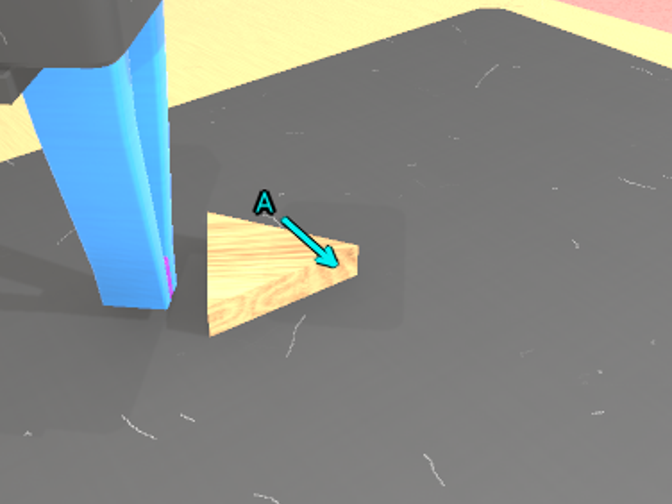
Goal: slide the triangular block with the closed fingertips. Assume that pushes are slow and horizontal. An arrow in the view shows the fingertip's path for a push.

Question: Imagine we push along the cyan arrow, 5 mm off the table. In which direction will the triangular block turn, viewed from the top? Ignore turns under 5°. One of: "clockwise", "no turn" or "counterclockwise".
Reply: clockwise
